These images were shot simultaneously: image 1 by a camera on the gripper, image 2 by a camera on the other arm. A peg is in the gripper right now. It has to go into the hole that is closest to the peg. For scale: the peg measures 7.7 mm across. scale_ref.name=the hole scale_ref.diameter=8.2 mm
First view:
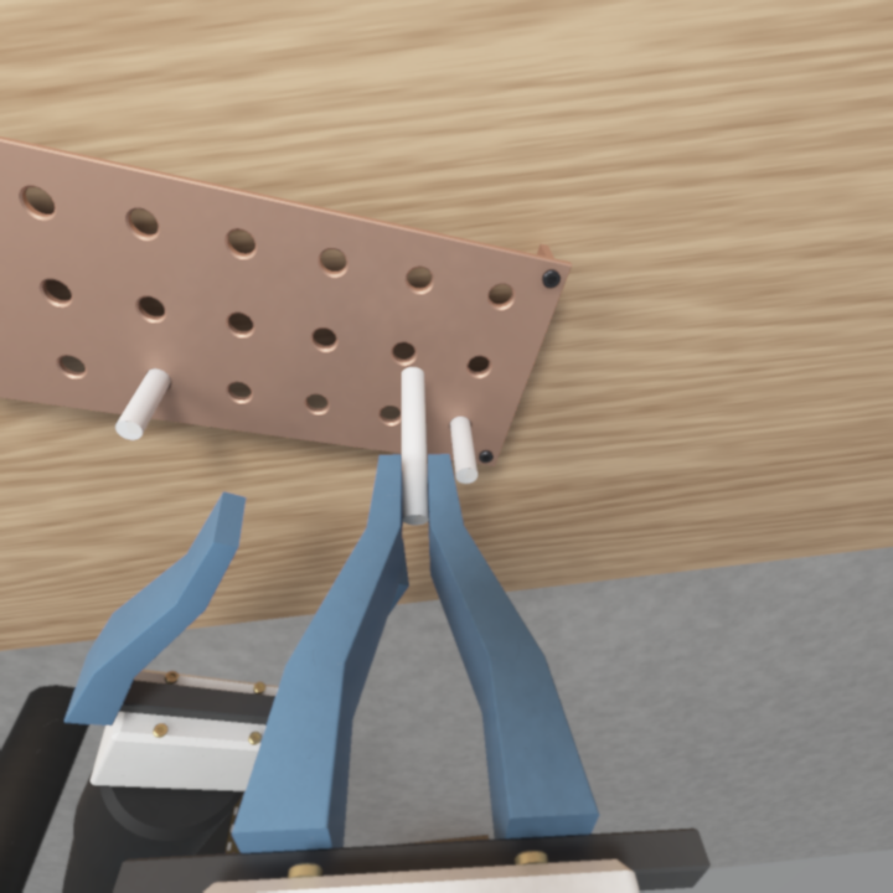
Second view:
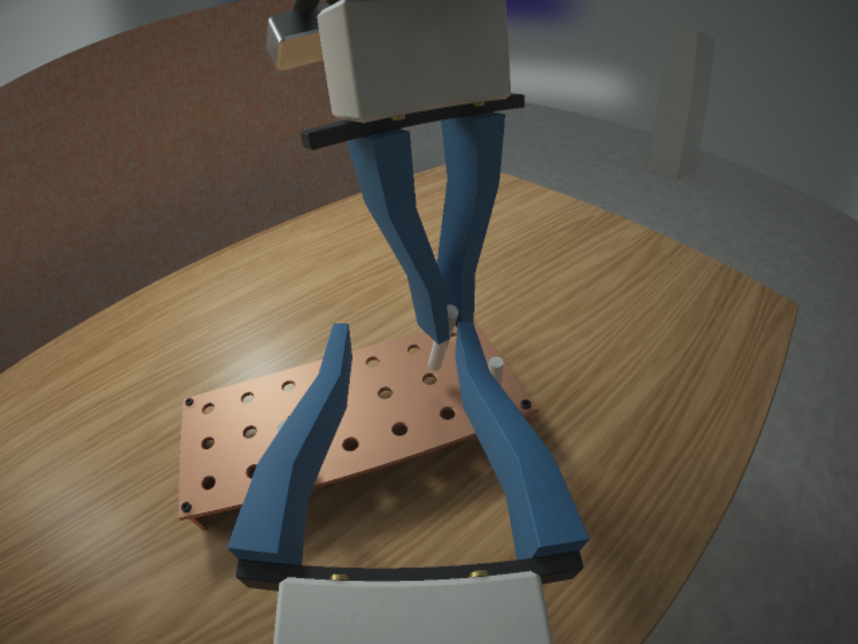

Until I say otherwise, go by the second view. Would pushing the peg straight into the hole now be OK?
No. Tilt the peg's rear end 9.3° to the left and 17.0° further from the camera, pivoting on its tip. Move the peg 3.3 mm to the left. Then push it straight in.
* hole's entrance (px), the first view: [403, 353]
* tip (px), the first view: [412, 374]
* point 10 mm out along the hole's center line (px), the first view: [404, 368]
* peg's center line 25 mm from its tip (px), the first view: [414, 437]
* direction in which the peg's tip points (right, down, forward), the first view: [-0.05, -0.86, 0.50]
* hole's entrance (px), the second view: [430, 378]
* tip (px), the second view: [434, 364]
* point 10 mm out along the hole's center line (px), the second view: [429, 367]
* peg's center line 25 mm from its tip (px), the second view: [441, 342]
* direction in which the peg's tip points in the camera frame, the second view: [-0.12, 0.55, 0.83]
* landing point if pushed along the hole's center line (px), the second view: [435, 378]
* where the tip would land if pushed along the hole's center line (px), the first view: [412, 357]
